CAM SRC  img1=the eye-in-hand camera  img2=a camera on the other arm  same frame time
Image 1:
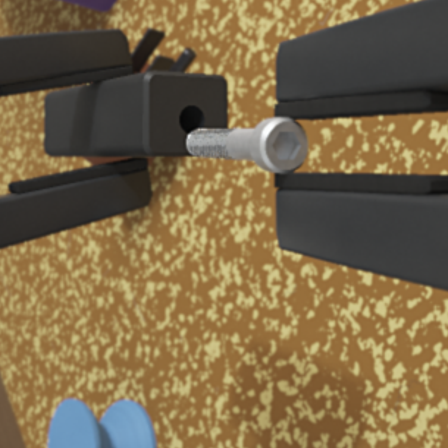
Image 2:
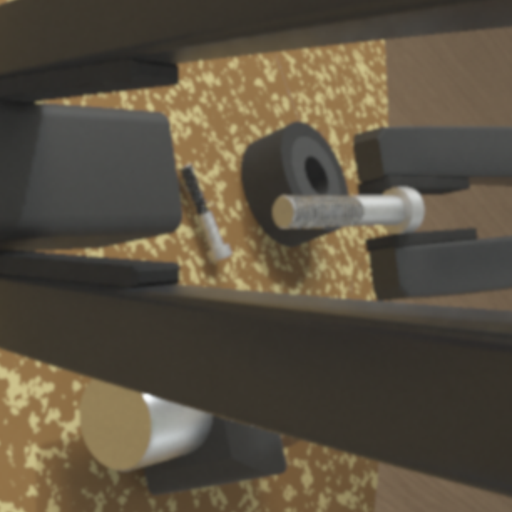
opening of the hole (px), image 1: [192, 119]
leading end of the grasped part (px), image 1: [199, 143]
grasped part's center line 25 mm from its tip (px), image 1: [285, 145]
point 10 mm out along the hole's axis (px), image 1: [224, 117]
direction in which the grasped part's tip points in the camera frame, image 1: [-0.43, -0.03, 0.90]
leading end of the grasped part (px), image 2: [283, 212]
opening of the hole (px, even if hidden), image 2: [129, 190]
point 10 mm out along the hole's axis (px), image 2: [188, 191]
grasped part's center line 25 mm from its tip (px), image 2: [406, 210]
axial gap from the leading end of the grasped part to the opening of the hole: 17.2 mm
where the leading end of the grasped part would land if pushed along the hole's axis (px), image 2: [188, 214]
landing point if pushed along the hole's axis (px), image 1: [144, 145]
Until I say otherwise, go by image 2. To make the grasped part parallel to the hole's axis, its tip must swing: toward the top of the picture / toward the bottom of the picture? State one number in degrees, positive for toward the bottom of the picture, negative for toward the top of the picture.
0
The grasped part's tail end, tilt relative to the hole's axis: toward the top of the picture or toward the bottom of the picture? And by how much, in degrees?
0°
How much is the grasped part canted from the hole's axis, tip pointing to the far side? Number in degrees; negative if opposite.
+8
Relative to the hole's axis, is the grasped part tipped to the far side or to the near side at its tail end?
near side
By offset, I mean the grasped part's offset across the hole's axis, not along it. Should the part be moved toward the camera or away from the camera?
away from the camera
